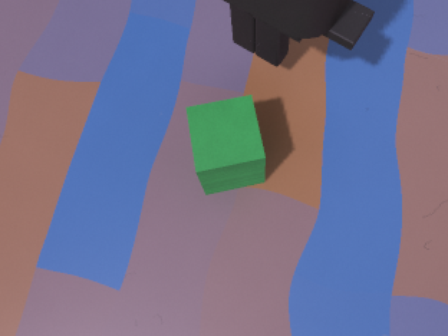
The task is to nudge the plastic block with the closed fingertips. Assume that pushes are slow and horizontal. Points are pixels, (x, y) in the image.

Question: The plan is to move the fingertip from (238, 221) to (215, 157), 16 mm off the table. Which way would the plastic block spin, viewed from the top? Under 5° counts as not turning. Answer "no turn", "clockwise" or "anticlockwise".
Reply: clockwise
